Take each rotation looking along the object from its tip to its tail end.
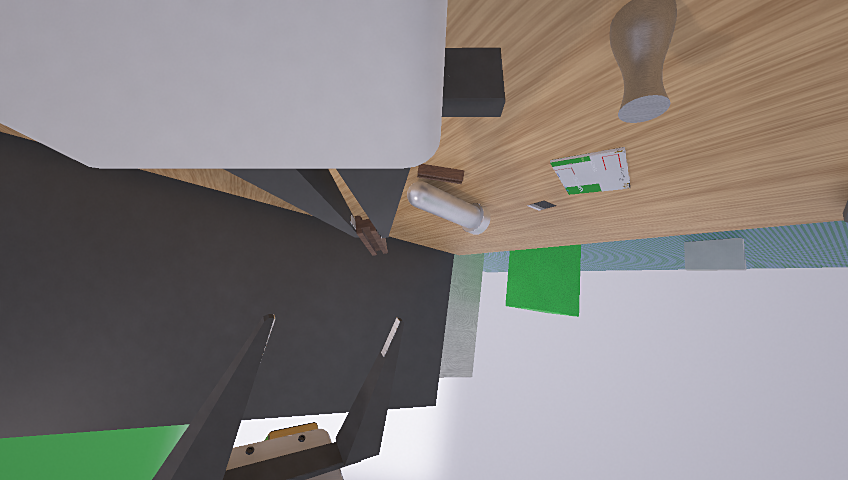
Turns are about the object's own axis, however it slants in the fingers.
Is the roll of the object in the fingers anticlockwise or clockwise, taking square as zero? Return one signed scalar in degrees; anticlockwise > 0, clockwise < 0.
-11
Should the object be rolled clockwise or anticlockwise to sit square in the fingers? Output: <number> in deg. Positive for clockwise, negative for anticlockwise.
-11
